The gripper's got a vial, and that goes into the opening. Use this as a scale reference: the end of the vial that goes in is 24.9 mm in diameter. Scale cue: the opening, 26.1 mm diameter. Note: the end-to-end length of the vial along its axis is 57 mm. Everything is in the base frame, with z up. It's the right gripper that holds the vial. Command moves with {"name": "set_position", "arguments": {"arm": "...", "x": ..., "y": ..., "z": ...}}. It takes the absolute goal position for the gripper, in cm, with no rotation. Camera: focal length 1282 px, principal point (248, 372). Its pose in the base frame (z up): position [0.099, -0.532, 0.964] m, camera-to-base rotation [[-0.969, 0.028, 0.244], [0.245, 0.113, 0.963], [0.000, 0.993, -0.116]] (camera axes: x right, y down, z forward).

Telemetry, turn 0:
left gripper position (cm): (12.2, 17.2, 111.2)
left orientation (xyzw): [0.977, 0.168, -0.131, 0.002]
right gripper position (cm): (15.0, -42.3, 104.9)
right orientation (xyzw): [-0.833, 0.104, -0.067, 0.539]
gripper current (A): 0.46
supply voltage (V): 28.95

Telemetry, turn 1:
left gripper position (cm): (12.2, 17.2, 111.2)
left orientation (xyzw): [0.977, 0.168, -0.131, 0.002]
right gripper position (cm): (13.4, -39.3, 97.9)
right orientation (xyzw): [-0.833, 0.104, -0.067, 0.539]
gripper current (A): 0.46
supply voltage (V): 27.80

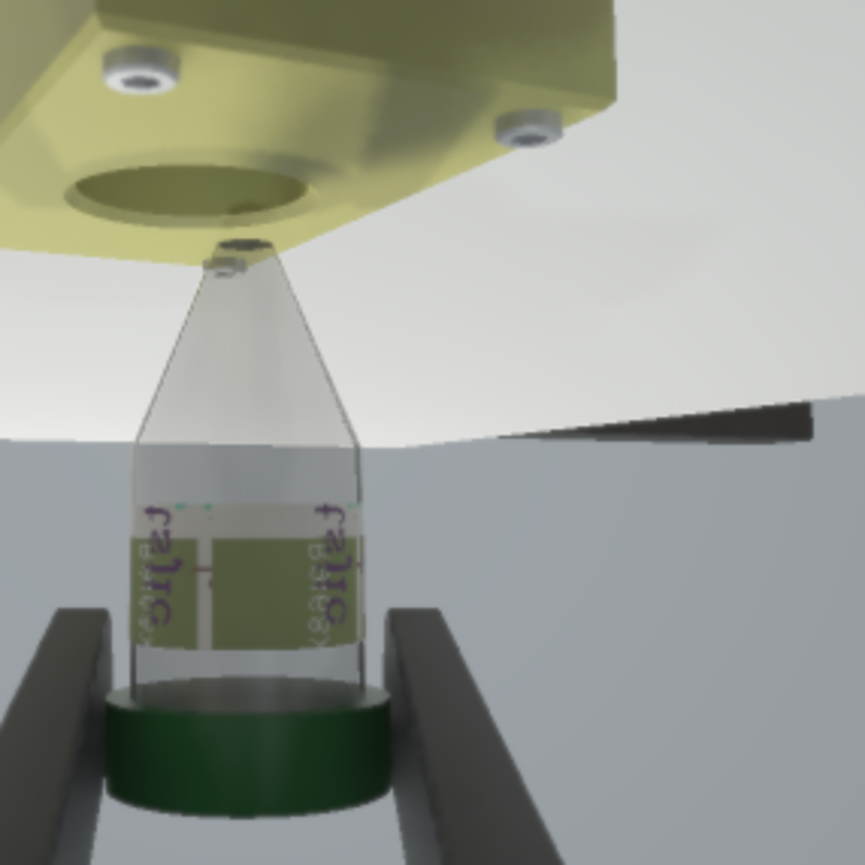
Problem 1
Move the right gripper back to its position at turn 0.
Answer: {"name": "set_position", "arguments": {"arm": "right", "x": 15.0, "y": -42.3, "z": 104.9}}

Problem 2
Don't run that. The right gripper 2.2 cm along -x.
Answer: {"name": "set_position", "arguments": {"arm": "right", "x": 11.2, "y": -39.3, "z": 97.9}}
